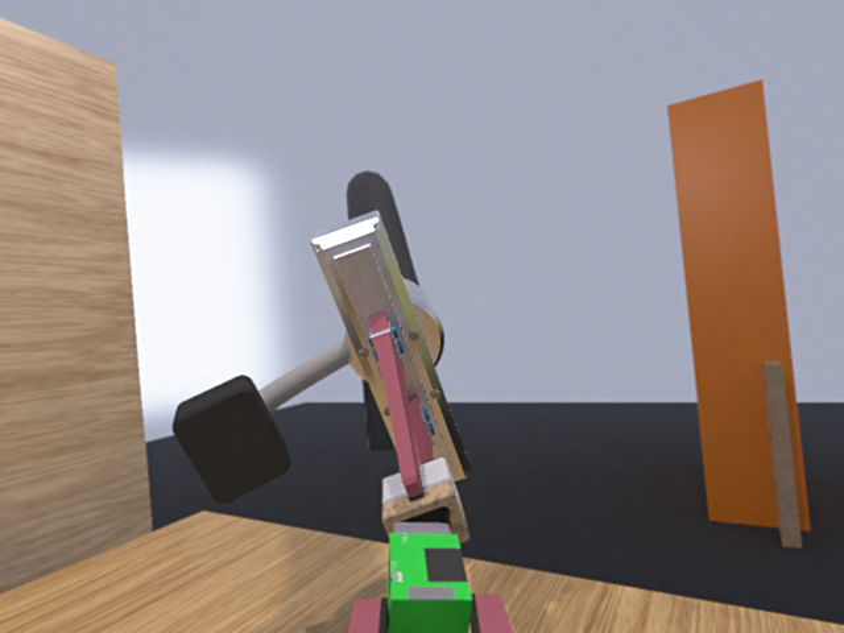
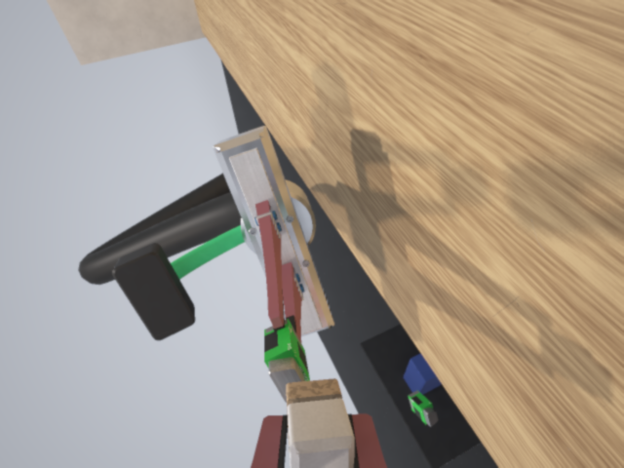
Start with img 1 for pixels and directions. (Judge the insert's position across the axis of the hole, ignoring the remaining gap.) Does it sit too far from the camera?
No.

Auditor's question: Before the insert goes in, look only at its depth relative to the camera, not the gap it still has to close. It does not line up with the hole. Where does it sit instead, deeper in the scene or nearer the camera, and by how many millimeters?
Nearer the camera, 6.4 mm

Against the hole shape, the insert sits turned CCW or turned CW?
CW

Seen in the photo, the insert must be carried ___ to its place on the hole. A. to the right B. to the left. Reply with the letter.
A

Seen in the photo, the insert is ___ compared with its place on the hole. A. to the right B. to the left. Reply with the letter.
B

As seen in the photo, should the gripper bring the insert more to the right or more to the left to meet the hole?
It should bring it more to the right.
